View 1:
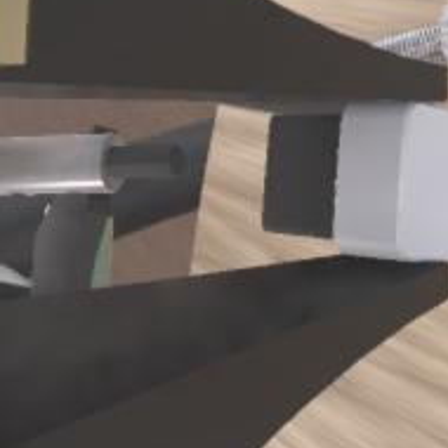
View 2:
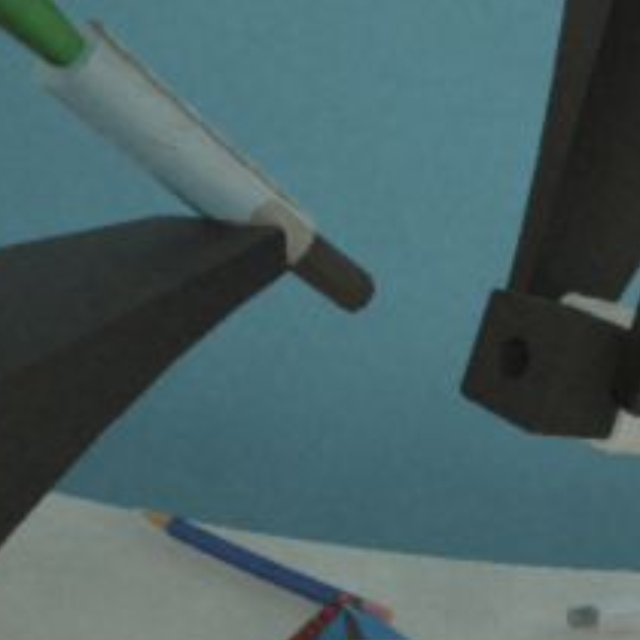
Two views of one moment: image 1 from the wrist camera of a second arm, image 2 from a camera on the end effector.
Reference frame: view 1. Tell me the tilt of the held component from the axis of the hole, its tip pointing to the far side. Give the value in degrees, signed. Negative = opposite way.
19
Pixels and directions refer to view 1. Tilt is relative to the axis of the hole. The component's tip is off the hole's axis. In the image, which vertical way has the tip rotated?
Up
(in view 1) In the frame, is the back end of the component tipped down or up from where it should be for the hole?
down
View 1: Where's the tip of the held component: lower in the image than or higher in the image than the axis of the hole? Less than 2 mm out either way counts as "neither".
neither
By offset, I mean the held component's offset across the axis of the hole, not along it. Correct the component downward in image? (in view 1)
Yes
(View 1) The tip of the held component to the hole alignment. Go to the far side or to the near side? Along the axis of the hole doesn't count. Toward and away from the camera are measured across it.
Far side
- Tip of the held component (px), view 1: (176, 160)
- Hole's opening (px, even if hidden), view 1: (304, 177)
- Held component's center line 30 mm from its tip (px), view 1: (38, 164)
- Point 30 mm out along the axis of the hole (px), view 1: (175, 169)
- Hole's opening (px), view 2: (512, 358)
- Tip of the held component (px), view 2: (357, 293)
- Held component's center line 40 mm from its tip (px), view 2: (91, 74)
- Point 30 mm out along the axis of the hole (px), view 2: (312, 320)
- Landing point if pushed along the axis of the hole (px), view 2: (516, 327)
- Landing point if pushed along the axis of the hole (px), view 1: (285, 166)
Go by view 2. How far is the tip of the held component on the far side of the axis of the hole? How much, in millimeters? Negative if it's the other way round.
0.4
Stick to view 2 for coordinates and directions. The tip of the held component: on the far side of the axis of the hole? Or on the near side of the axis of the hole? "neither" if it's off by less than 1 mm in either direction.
neither
